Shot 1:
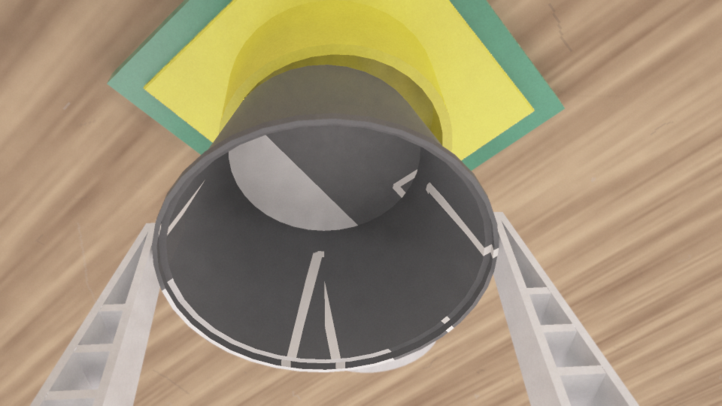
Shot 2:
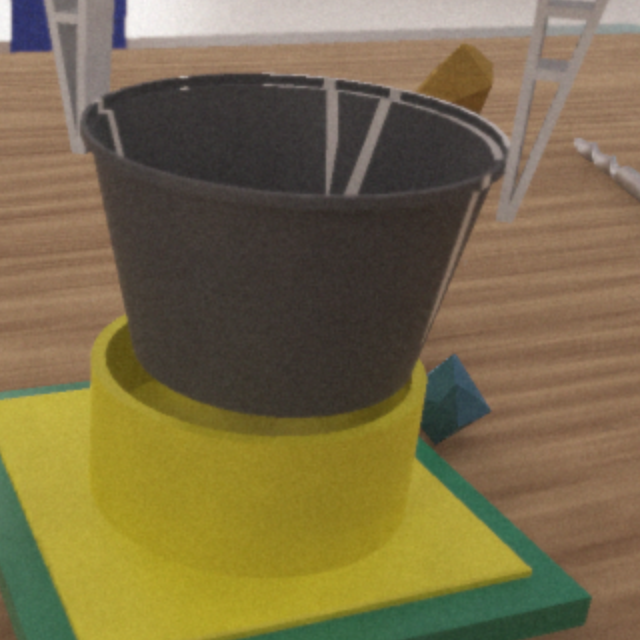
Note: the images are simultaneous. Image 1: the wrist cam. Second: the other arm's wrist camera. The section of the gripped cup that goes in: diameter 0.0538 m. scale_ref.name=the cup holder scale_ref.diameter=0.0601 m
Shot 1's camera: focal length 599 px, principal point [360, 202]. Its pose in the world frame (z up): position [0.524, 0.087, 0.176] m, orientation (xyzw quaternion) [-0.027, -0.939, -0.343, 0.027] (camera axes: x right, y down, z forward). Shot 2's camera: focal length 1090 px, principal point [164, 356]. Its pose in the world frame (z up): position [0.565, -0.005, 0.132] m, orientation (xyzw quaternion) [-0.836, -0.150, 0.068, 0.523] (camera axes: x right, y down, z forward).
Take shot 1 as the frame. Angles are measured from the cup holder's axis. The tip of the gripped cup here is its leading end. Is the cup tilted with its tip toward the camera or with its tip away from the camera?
It's tilted 1.8° with its tip away from the camera.

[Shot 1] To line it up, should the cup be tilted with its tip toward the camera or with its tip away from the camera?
Tilt it 1.8° with its tip toward the camera.

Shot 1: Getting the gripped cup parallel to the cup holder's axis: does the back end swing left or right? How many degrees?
0.3° right

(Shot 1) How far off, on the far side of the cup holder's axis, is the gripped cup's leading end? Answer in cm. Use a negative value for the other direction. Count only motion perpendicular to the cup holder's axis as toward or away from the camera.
-0.2

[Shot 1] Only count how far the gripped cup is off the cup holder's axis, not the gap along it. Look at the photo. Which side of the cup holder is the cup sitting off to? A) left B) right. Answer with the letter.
A

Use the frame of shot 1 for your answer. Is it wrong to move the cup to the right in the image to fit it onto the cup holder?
No
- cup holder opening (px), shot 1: [336, 153]
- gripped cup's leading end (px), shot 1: [325, 156]
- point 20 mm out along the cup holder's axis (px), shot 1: [339, 198]
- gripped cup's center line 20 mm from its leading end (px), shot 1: [326, 201]
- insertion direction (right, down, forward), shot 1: [-0.07, -0.64, 0.76]
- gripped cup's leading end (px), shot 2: [272, 345]
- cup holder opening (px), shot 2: [257, 358]
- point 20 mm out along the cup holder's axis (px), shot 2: [266, 264]
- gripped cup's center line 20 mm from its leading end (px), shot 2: [281, 248]
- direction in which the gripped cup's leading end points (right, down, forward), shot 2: [-0.04, 0.88, 0.47]
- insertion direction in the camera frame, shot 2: [-0.04, 0.90, 0.44]
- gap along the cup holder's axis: 0.5 cm
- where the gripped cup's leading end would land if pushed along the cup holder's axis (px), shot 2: [270, 367]
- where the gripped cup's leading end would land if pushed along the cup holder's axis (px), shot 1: [325, 146]

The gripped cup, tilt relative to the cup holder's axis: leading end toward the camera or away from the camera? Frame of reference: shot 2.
away

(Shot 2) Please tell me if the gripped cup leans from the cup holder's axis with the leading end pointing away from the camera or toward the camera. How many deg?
1.8° away
